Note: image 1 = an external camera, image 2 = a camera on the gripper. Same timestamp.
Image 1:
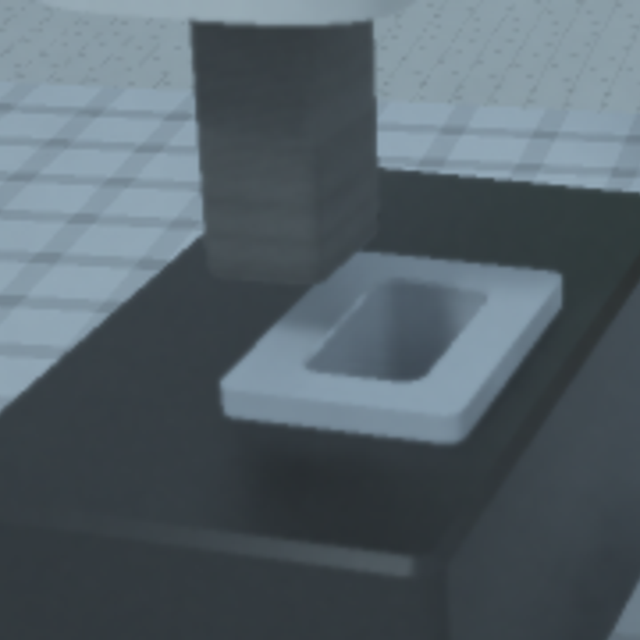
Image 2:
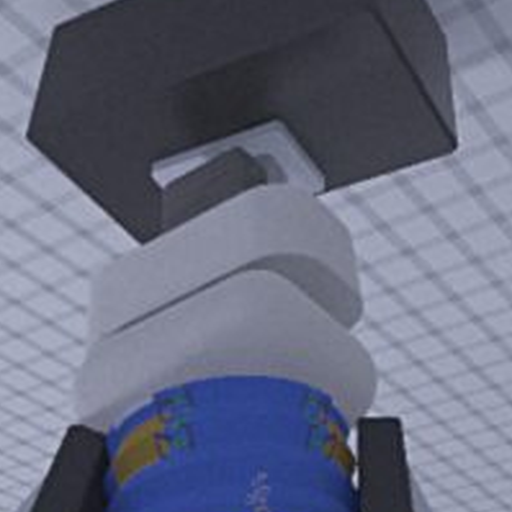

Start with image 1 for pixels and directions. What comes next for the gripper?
Tilt the grasped object's tail end 3 deg to the left and 7 deg toward the viewer, pivoting on its tip. Turn it 6 deg clockwise, as seen from its tail end. Shift the grasped object 9.7 mm to the right and 4.2 mm toward the viewer. Then push it straight in.
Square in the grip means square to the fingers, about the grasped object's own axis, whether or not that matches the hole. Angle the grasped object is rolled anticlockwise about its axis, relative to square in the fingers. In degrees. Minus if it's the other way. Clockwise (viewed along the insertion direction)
+31
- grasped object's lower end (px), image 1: [296, 253]
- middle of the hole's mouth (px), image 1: [399, 327]
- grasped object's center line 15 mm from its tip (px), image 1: [289, 101]
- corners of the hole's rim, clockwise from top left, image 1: [382, 277], [493, 289], [417, 382], [298, 368]
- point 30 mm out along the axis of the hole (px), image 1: [376, 29]
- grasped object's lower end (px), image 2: [214, 178]
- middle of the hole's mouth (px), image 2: [238, 181]
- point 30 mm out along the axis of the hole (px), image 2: [231, 281]
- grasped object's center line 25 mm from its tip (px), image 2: [219, 260]
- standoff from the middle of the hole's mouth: 6.8 mm
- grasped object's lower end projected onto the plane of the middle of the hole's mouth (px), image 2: [216, 156]
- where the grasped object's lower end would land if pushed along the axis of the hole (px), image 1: [303, 316]
